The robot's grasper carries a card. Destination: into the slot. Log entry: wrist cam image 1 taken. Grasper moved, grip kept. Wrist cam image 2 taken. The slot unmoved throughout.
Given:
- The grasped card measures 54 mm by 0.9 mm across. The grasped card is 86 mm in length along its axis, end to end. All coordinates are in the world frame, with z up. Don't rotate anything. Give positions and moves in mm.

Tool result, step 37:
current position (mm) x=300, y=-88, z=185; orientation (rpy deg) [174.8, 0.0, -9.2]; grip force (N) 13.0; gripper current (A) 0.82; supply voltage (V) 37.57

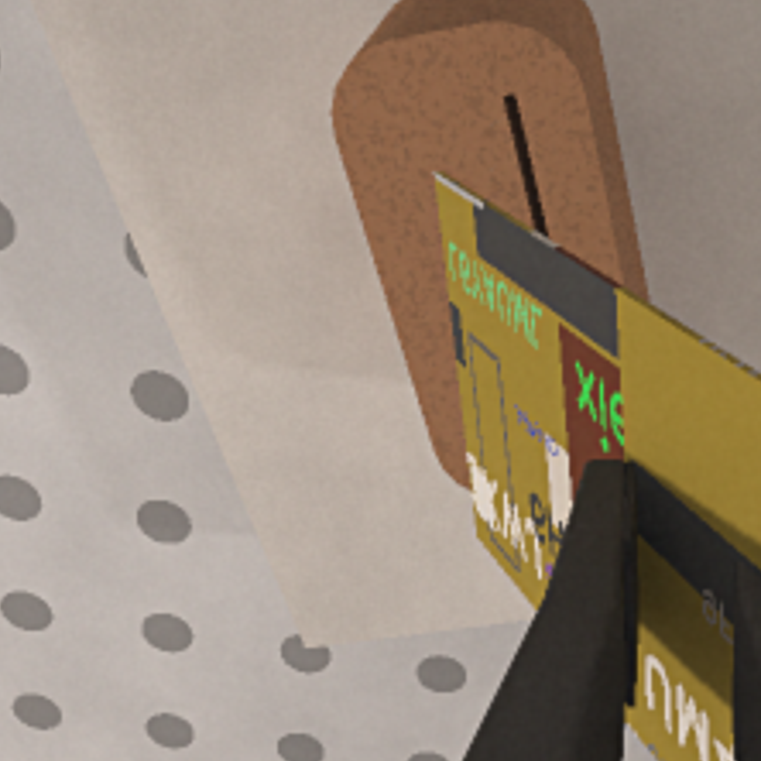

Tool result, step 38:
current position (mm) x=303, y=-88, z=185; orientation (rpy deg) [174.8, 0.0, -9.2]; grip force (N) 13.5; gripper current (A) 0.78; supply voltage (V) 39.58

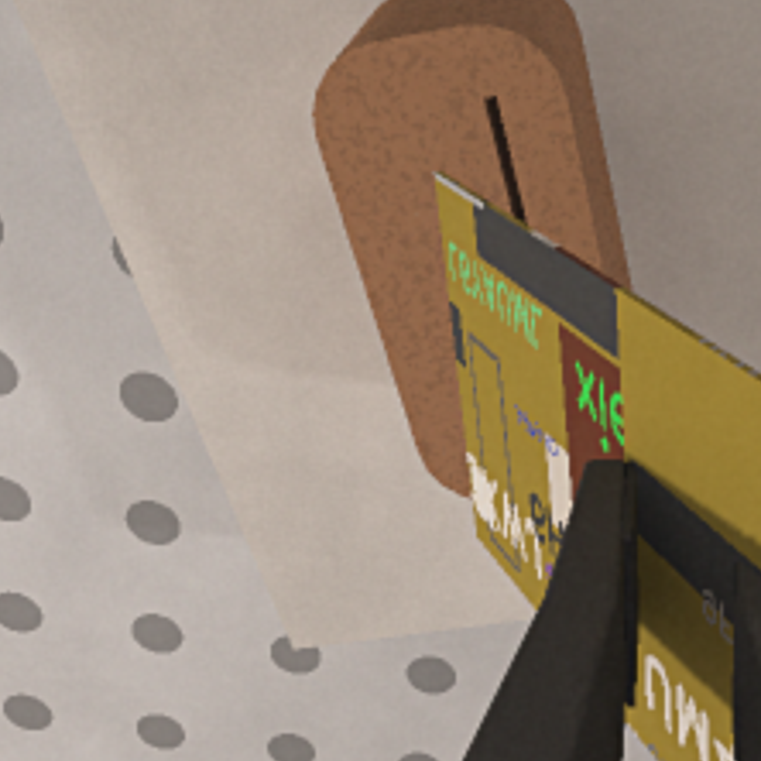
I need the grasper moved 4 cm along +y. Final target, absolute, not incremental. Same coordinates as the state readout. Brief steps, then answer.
Now at x=303, y=-88, z=185
Move by x=0, y=40, z=0
x: 303 + 0 = 303
y: -88 + 40 = -48
z: 185 + 0 = 185
=> x=303, y=-48, z=185

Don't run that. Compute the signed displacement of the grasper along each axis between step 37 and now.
x=3, y=0, z=0
